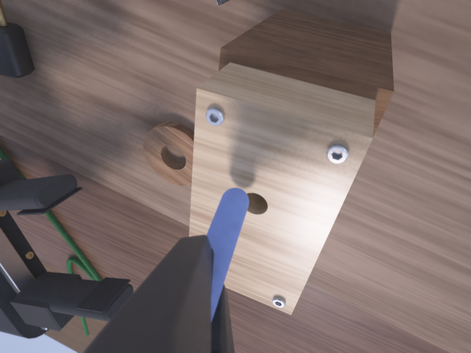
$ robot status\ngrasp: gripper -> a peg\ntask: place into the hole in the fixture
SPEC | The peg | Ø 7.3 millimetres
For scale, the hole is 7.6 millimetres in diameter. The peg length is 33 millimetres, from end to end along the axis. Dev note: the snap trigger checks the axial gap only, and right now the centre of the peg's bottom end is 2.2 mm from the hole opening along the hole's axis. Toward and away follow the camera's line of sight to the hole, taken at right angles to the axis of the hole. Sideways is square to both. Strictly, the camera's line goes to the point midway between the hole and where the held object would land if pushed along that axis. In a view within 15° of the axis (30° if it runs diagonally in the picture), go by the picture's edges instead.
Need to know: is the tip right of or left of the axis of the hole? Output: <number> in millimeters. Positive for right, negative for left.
-5.3
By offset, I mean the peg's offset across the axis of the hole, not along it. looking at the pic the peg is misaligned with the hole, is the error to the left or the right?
to the left
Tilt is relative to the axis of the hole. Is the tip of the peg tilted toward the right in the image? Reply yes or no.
no
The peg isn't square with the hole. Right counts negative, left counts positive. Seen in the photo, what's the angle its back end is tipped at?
-8°
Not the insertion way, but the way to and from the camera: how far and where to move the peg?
3.1 mm farther from the camera
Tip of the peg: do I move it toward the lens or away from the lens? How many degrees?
Away from the lens, 6°
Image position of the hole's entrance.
(254, 203)
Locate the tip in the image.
(238, 191)
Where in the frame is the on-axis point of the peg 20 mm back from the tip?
(215, 256)
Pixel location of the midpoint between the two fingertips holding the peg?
(205, 265)
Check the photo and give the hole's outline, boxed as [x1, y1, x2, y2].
[241, 192, 267, 214]
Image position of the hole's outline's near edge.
(259, 195)
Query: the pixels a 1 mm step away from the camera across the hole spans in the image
2.6
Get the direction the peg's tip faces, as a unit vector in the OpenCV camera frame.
[0.27, -0.68, 0.68]
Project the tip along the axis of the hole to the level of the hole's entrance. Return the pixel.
(241, 187)
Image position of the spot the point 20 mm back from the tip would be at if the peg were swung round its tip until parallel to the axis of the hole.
(206, 246)
